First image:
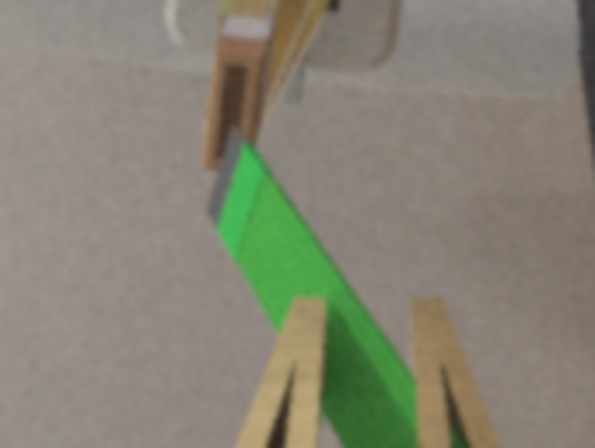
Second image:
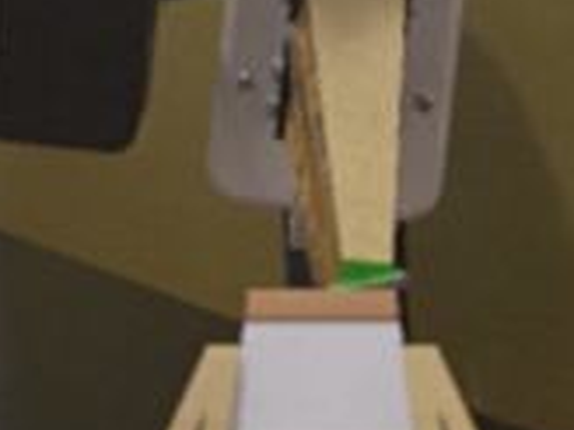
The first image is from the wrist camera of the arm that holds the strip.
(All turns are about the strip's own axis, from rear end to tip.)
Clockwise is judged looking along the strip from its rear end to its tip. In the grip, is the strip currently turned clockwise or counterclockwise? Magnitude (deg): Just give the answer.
19° clockwise
